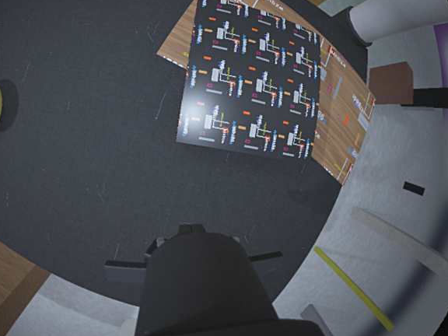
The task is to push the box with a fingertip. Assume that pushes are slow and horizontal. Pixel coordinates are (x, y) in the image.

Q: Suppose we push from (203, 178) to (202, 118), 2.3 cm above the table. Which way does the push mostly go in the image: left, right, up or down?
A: up

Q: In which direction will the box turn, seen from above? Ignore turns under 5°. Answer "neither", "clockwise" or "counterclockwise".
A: clockwise
